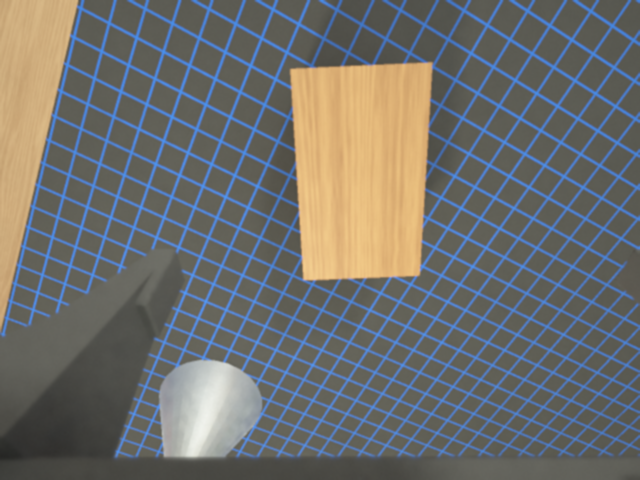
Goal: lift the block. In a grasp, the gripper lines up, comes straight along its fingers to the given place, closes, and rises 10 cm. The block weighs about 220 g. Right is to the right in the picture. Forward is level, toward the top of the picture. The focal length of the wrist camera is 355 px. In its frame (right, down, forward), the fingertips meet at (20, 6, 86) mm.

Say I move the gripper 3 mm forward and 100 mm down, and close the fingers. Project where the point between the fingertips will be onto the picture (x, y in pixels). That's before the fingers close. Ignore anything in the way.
(357, 179)

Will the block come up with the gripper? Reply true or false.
true
